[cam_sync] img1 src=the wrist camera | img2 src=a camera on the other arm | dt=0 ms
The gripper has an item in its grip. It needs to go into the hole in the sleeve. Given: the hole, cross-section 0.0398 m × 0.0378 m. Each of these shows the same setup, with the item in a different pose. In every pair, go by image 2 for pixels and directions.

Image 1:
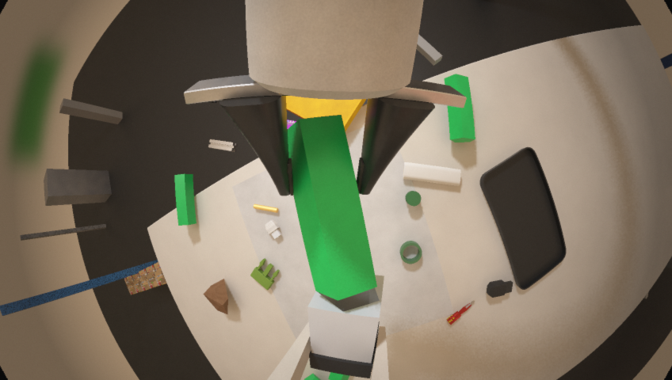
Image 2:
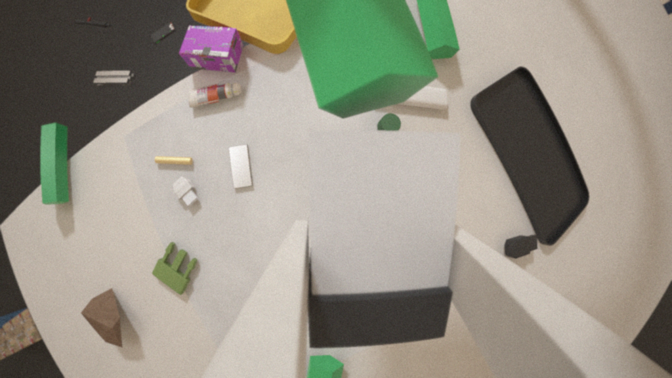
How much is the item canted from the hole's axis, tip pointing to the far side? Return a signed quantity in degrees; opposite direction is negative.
-8
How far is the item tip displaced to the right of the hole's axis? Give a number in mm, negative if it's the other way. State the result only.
1.6
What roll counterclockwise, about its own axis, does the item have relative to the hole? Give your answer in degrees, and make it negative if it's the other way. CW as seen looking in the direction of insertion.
-4
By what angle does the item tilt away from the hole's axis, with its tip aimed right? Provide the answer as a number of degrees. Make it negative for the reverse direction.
17

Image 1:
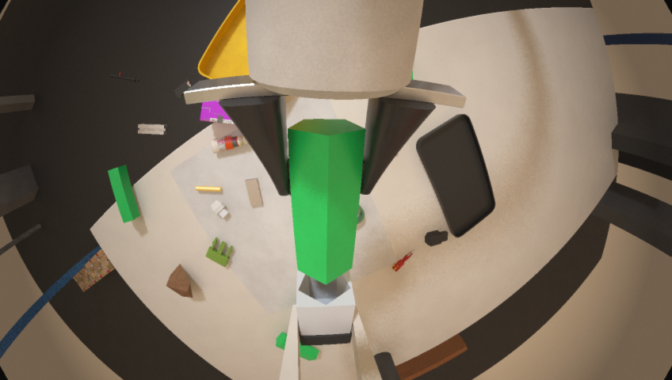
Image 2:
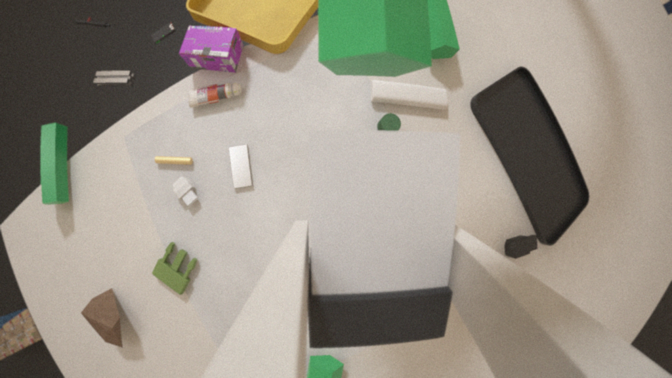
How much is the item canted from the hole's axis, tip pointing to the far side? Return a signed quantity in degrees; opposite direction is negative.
0
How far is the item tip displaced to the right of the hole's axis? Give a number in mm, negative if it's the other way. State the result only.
0.1
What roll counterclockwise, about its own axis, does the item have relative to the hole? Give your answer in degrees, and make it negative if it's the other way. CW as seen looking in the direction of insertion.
0
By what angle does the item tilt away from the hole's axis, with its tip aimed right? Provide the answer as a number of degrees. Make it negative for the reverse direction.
0

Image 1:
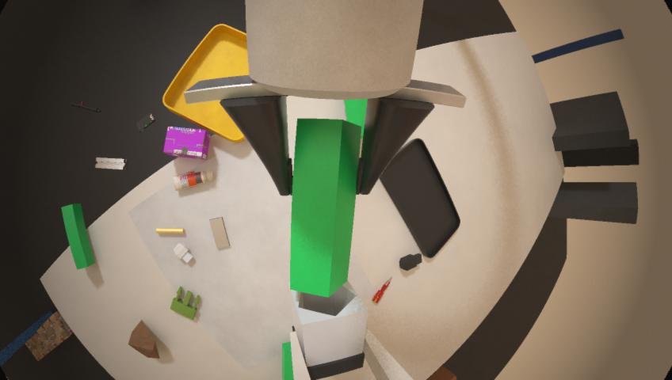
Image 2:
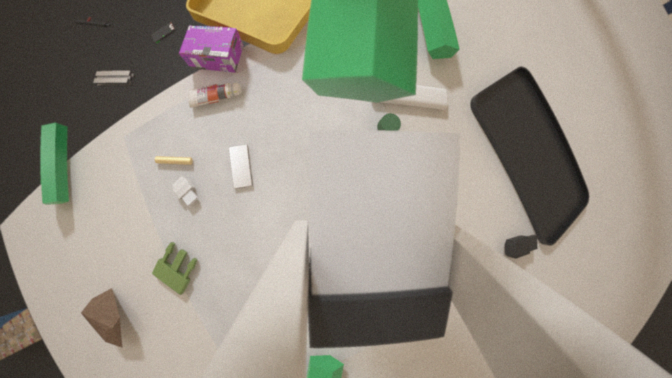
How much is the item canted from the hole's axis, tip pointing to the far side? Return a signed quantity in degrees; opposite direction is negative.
-5
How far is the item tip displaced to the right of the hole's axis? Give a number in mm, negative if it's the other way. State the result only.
-5.6
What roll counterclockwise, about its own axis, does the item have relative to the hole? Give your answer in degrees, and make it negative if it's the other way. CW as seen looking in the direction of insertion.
5
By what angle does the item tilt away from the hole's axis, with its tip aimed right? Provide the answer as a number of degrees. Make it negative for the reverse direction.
-5

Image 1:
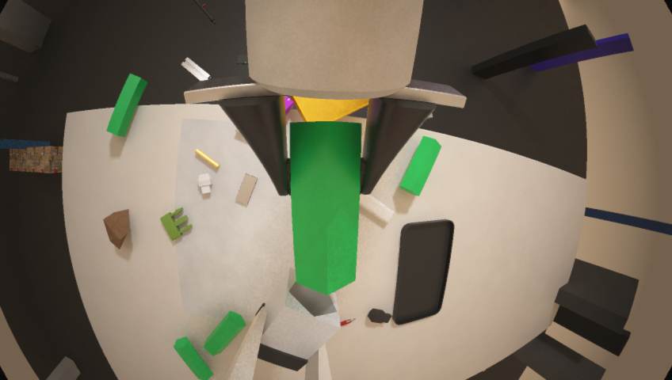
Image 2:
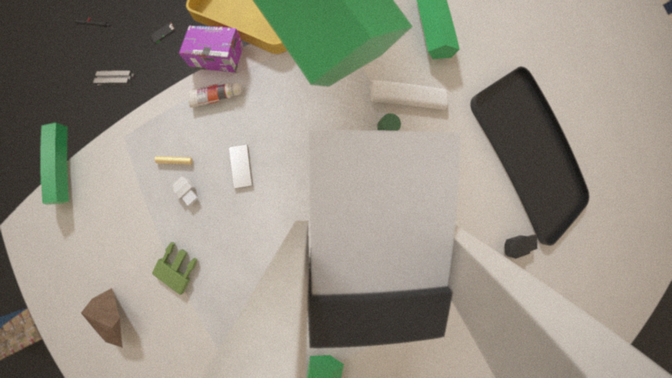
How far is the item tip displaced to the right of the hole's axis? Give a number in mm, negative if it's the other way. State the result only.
-3.9
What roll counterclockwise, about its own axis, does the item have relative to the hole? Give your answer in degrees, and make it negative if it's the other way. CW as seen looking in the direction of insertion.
0
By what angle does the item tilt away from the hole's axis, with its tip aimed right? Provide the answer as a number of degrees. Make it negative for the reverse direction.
32
